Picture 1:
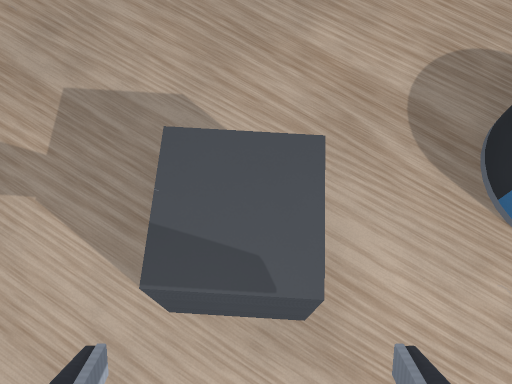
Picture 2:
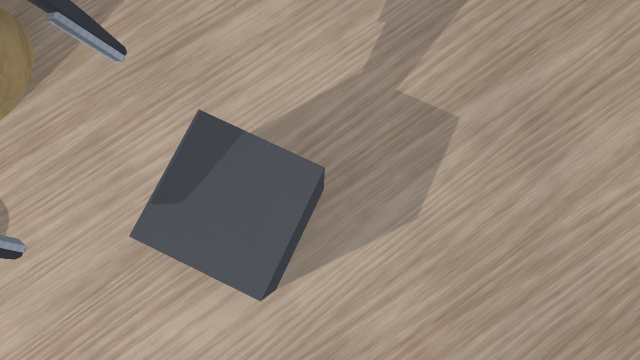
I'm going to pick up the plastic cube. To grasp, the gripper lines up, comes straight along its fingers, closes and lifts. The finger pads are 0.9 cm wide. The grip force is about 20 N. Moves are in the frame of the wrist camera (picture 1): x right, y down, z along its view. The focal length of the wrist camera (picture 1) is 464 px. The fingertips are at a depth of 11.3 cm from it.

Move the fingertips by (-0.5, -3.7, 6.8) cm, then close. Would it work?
Yes

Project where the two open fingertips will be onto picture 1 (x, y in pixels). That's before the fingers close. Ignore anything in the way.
(151, 199) and (328, 200)
